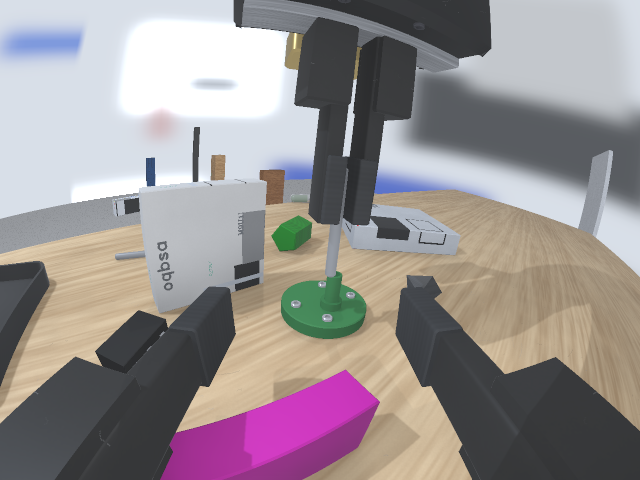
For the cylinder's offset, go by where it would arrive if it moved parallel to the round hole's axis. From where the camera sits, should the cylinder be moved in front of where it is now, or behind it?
behind

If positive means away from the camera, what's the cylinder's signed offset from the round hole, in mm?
-9 mm

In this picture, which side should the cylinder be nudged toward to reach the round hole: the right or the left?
It should be nudged toward the right.
